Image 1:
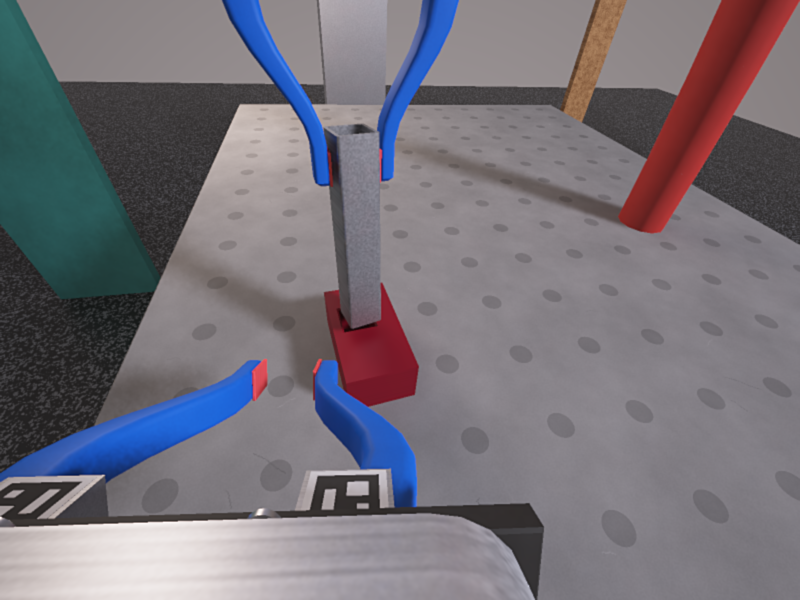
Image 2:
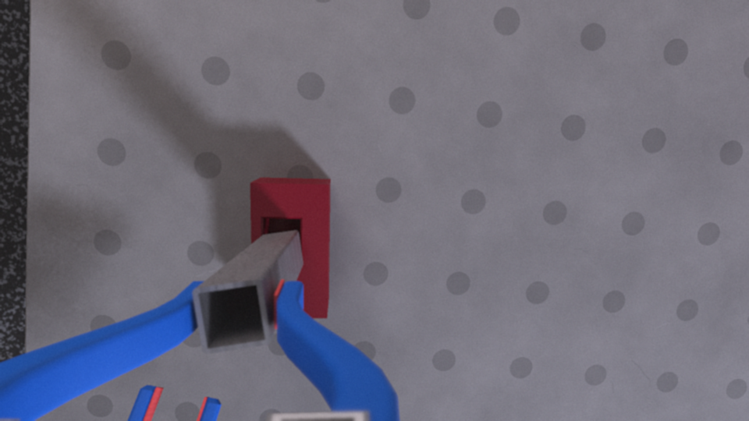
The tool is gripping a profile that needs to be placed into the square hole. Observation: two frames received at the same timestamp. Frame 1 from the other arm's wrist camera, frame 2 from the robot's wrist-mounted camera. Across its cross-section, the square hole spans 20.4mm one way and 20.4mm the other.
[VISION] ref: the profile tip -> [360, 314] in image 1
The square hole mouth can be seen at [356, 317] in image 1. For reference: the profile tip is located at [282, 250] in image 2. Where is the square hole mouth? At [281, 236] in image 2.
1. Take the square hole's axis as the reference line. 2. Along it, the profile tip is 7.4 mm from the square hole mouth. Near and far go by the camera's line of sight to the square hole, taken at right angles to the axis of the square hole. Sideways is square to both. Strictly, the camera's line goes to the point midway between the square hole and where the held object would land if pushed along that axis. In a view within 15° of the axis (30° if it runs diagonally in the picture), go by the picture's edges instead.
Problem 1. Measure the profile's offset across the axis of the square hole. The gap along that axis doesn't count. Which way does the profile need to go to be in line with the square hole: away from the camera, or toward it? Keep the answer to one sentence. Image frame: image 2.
It needs to go toward the camera.

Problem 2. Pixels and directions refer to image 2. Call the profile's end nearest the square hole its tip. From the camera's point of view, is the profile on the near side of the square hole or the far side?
The far side.

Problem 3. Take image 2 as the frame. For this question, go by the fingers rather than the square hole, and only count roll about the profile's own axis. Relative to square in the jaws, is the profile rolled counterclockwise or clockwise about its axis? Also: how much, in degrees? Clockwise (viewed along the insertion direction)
Counterclockwise, 8.8 degrees

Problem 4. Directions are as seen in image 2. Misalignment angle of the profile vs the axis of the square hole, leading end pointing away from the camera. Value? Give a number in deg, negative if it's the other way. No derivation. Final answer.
4.6

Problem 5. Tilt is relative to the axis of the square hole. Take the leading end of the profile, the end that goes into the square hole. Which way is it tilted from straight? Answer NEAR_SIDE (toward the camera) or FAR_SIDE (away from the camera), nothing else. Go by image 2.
FAR_SIDE

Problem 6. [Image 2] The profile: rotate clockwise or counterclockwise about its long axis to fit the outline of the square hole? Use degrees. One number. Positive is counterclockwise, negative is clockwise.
-8.8

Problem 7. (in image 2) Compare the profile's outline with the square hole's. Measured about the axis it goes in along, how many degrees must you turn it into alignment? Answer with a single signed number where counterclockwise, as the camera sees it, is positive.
-8.8 degrees
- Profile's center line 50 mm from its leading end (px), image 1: [356, 244]
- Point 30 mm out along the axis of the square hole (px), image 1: [355, 281]
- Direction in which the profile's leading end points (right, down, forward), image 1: [-0.03, 0.79, 0.61]
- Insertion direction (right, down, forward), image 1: [-0.05, 0.73, 0.68]
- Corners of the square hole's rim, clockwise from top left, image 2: [262, 218], [300, 219], [300, 254], [263, 254]
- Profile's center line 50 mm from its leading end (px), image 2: [266, 271]
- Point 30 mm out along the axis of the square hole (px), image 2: [272, 251]
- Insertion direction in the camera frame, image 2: [-0.08, -0.17, 0.98]
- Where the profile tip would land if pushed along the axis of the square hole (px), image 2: [284, 247]
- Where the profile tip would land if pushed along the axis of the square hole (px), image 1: [360, 322]

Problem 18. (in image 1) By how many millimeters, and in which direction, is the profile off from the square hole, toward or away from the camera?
5.4 mm toward the camera

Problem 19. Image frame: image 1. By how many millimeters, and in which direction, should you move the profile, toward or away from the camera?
5.4 mm away from the camera
